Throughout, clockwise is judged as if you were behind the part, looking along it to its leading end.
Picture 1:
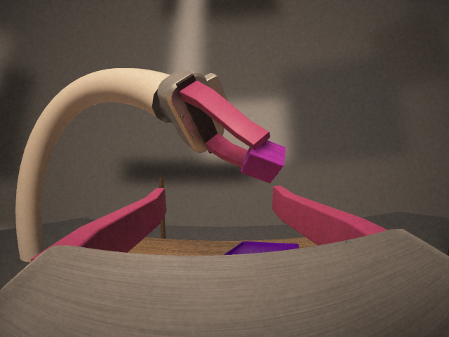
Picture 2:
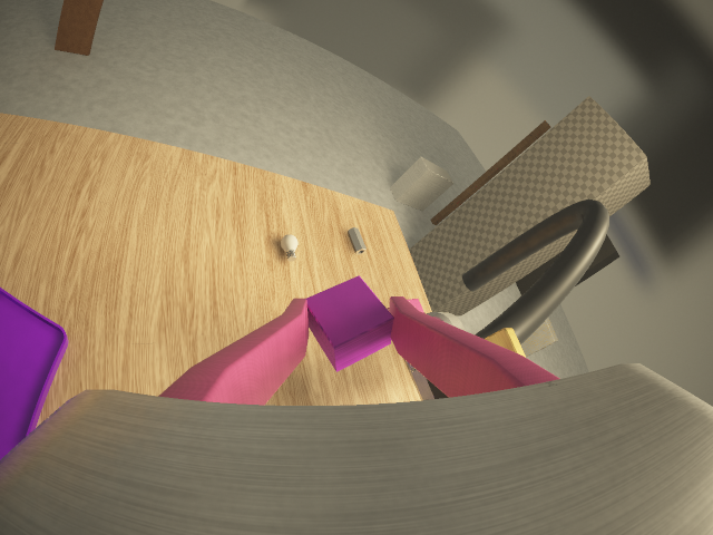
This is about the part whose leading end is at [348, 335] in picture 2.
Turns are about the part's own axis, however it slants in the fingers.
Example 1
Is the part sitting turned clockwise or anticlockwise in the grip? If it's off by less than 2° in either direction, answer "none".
anticlockwise
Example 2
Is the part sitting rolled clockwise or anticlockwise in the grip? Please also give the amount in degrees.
27° anticlockwise
